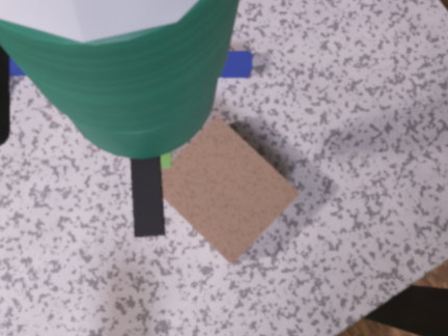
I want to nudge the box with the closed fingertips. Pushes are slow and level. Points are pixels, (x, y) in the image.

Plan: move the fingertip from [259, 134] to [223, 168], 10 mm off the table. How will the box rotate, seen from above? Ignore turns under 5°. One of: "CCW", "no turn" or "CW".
CCW
